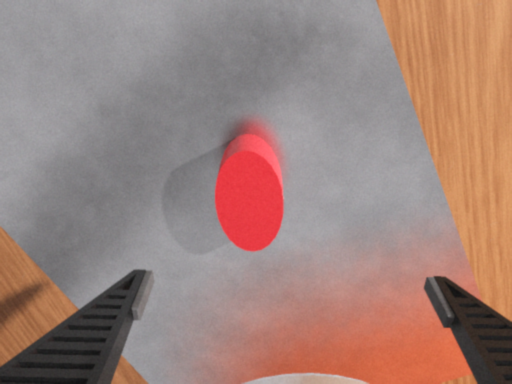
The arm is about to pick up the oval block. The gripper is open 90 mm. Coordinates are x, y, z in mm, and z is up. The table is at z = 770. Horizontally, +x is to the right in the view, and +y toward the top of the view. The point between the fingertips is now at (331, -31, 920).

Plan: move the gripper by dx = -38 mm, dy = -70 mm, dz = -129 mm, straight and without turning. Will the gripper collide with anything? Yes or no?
No
